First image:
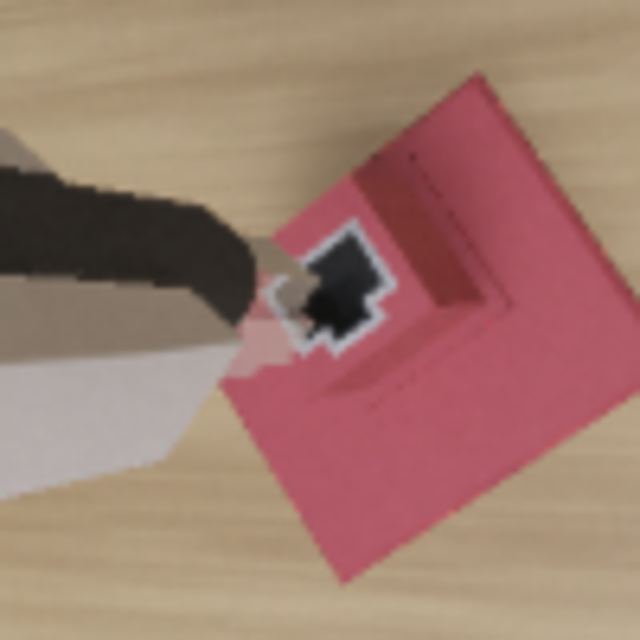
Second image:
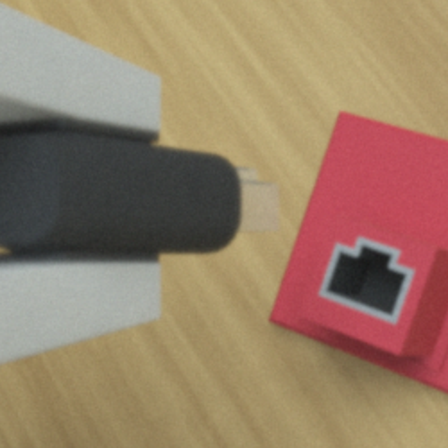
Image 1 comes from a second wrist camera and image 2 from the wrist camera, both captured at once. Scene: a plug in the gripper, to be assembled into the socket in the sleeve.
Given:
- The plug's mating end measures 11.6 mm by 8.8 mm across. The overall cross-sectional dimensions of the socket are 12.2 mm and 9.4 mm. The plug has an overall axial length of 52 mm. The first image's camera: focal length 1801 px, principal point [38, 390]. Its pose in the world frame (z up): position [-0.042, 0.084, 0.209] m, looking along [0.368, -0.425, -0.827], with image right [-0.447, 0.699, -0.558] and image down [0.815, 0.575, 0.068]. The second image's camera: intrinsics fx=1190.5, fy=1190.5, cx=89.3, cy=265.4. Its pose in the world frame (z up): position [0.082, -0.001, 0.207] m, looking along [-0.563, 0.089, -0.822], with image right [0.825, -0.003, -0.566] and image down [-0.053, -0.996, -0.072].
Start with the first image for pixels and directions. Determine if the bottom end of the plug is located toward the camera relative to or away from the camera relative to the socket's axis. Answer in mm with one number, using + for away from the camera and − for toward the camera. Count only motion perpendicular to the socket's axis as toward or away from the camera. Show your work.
The first image: leading end at [261, 308], socket at [328, 287]
The second image: leading end at [242, 208], socket at [365, 282]
Let g be the gap along the axis, d the offset away from the first image's camera, and s the offset downward in the first image
s ≈ 1.7 mm
In the first image it looks 6.3 mm out along the axis: 0.42 g + 0.91 d - 0.01 s = 6.3
In the second image it looks 18.5 mm out along the axis: 0.37 g - 0.69 d - 0.62 s = 18.5
Solving: g = 35.4 mm, d = -9.4 mm
Answer: -9.4
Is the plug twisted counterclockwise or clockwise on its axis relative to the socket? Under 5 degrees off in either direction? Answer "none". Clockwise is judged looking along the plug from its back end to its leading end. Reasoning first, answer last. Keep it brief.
Across its leading end, its midline runs from [228, 357] to [295, 258]
Matched to the socket, that would run from [217, 343] to [307, 273]
So it's rolled about 19° counterclockwise
Answer: Counterclockwise
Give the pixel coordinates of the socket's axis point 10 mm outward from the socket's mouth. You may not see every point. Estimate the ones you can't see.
[289, 289]
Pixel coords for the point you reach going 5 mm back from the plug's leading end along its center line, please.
[235, 306]
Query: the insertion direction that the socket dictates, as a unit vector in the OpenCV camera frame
[0.56, -0.07, 0.83]
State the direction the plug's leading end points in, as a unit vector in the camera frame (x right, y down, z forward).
[0.59, 0.00, 0.81]
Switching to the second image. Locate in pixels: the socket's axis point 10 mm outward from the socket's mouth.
[341, 279]
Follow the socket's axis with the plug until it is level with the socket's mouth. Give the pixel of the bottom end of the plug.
[340, 232]
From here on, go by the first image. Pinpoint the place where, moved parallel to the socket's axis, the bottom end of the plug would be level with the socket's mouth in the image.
[407, 299]
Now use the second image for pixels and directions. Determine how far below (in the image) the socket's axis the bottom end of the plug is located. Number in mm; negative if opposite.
-7.3
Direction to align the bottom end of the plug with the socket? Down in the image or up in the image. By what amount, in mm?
7.3 mm down
